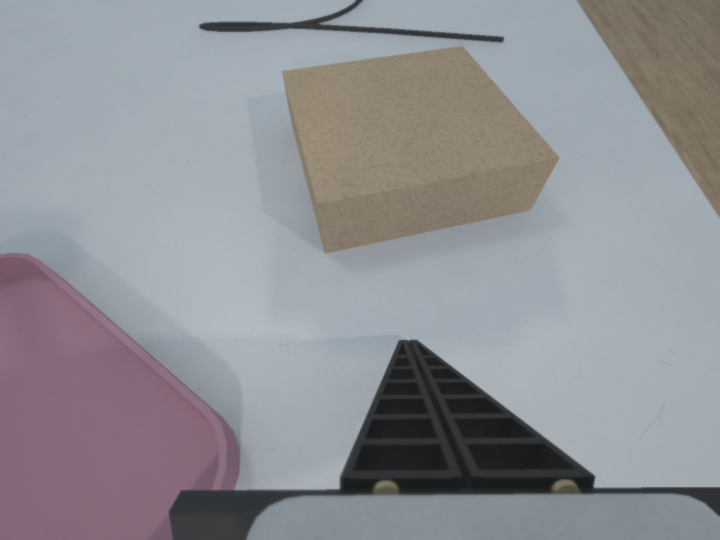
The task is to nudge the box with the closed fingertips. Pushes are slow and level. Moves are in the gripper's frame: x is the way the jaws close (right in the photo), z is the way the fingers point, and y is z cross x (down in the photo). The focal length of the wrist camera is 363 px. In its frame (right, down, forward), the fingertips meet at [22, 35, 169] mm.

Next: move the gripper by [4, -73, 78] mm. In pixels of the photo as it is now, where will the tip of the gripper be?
[401, 184]

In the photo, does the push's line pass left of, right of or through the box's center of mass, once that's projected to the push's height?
Through it

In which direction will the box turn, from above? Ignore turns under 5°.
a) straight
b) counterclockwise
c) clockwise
a
